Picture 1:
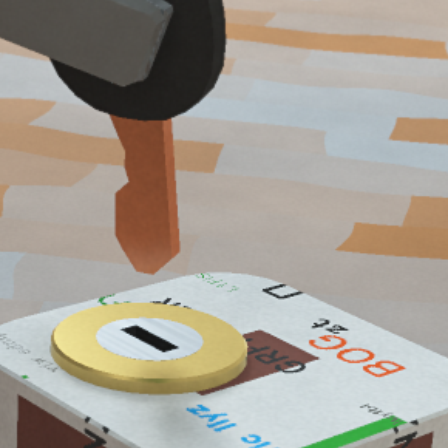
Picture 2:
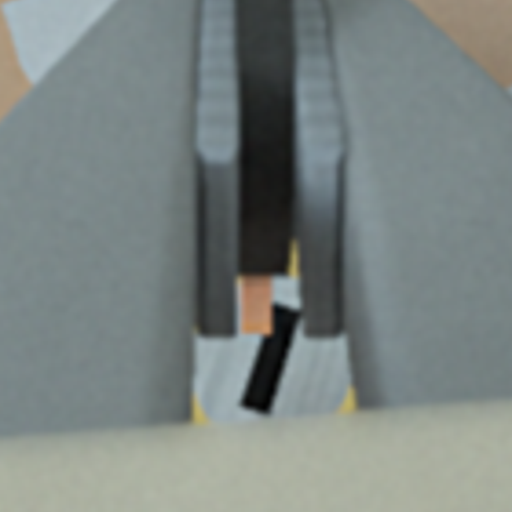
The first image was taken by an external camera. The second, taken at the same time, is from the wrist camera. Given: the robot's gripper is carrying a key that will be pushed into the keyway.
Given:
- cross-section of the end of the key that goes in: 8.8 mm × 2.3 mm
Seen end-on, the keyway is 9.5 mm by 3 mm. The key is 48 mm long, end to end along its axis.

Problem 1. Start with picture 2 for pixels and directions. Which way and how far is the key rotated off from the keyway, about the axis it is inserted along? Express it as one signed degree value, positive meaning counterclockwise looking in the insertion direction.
+21°
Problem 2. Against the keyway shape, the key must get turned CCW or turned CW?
CW
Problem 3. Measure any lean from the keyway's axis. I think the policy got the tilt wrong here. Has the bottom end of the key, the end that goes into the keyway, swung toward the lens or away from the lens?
away
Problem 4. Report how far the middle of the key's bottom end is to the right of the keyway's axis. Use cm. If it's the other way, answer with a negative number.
-0.05
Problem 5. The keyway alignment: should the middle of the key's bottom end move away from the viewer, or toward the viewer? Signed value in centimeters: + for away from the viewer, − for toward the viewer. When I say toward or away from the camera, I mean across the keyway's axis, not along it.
0.08
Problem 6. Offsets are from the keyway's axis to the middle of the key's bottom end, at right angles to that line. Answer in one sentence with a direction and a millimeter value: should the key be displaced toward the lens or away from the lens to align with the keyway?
It should be displaced 0.8 mm away from the lens.
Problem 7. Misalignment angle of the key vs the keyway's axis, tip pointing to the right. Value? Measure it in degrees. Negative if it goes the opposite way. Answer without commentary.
-7
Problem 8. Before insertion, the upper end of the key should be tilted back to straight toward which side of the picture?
Left
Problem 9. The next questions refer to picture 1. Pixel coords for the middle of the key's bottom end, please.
(149, 269)
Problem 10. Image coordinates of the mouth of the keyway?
(149, 338)
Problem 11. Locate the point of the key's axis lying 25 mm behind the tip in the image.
(136, 97)
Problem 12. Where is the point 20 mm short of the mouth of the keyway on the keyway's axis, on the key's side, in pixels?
(157, 201)
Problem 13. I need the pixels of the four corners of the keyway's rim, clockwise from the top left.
(119, 329), (136, 325), (180, 348), (163, 352)
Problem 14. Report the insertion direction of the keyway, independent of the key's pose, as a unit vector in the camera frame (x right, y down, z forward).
[-0.06, 0.92, 0.39]
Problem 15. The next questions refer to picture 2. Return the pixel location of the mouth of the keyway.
(271, 357)
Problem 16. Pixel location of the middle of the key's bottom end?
(254, 307)
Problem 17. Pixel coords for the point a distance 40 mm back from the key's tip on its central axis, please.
(261, 13)
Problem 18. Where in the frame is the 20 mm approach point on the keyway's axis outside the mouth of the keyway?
(241, 230)
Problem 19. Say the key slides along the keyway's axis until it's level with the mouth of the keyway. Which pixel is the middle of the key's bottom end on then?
(268, 367)
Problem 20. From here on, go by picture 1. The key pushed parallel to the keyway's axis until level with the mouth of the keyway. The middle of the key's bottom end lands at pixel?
(145, 336)
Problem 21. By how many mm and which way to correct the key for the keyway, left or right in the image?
0.6 mm right
